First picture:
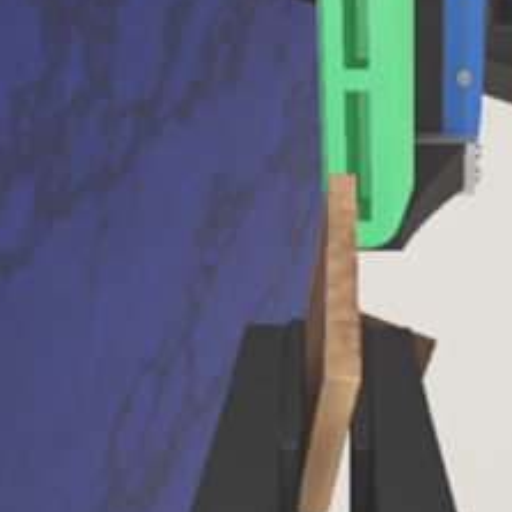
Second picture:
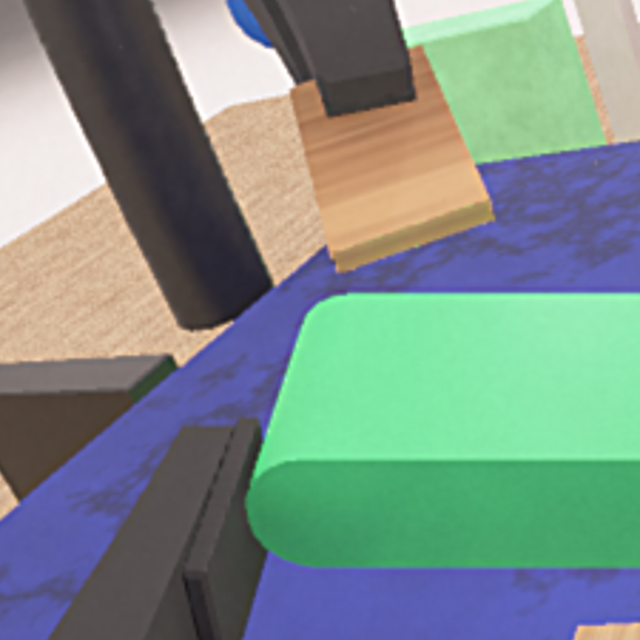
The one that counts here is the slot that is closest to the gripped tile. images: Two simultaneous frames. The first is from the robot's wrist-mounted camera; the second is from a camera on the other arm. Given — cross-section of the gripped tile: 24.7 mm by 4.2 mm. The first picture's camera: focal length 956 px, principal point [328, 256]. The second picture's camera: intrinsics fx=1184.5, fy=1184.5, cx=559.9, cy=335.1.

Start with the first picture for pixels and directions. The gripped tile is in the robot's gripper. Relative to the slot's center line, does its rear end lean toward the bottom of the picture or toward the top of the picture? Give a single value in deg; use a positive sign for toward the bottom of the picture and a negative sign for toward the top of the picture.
16

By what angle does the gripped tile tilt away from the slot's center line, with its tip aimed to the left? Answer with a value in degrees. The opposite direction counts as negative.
9

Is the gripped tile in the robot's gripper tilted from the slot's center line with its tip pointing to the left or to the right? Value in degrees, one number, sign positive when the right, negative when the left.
-9

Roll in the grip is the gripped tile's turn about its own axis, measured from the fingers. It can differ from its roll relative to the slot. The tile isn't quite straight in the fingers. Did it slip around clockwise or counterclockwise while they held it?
It slipped around clockwise, 8 degrees.

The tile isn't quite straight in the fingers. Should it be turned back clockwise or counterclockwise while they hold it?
It should be turned back counterclockwise, 8 degrees.

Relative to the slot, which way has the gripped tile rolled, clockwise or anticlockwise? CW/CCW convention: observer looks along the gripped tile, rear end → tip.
clockwise

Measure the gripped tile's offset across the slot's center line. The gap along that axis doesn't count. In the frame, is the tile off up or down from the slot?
down

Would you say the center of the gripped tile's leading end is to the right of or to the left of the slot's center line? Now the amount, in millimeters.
left, 0.5 mm
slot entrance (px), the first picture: [357, 157]
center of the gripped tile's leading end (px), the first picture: [330, 237]
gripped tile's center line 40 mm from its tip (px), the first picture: [326, 403]
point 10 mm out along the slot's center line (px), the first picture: [349, 168]
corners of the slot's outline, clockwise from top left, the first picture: [343, 91], [368, 91], [370, 221], [346, 221]
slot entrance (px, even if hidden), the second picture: [449, 342]
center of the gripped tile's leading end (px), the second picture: [413, 236]
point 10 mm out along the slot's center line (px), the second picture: [454, 300]
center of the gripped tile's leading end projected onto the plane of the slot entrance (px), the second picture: [390, 346]
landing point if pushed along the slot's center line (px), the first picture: [354, 196]
